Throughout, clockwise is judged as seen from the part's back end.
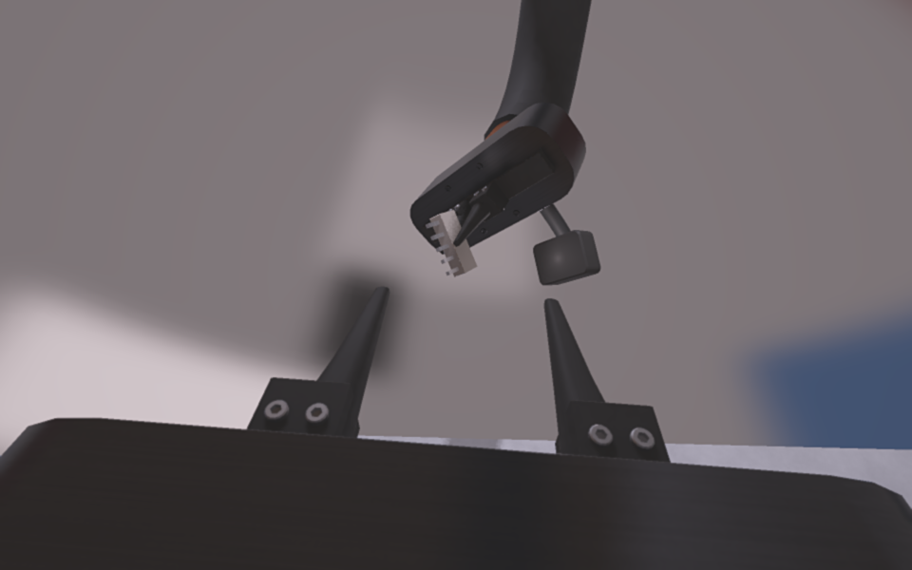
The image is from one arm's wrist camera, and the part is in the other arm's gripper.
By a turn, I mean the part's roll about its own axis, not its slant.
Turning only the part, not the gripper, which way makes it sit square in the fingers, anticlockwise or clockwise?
clockwise

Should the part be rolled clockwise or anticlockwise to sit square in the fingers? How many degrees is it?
clockwise, 5°
